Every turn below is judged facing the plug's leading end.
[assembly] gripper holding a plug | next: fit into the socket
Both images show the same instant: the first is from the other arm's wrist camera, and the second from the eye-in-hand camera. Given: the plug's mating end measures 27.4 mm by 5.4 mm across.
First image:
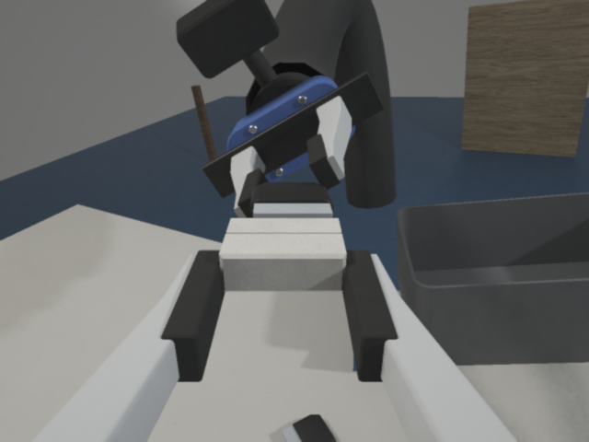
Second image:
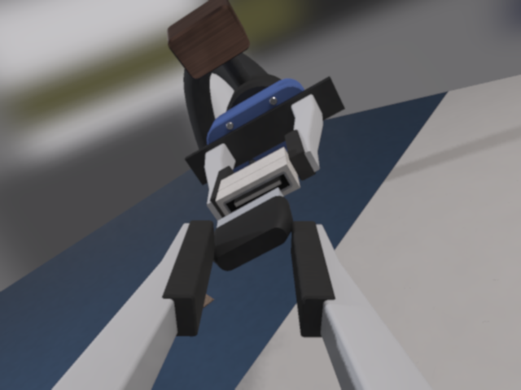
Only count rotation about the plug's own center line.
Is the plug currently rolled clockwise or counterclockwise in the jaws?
clockwise
